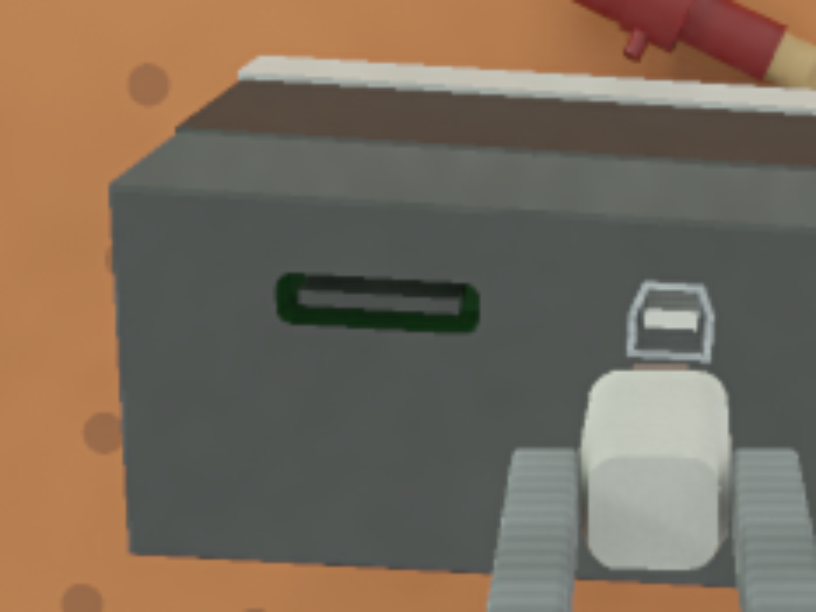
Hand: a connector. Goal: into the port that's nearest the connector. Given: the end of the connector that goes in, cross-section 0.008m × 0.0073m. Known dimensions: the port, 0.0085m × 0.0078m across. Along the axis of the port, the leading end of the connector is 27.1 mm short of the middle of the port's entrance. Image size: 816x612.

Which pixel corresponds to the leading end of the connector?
[660, 395]

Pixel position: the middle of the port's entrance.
[671, 321]

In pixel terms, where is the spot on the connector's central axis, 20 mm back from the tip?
[656, 455]

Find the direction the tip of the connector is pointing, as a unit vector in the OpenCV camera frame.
[0.03, -0.35, 0.94]

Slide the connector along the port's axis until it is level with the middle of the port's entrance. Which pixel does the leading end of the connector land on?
[657, 324]

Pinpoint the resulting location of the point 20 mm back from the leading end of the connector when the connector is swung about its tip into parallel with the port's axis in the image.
[662, 461]

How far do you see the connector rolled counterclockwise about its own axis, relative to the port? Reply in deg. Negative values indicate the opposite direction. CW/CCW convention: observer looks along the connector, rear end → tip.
4
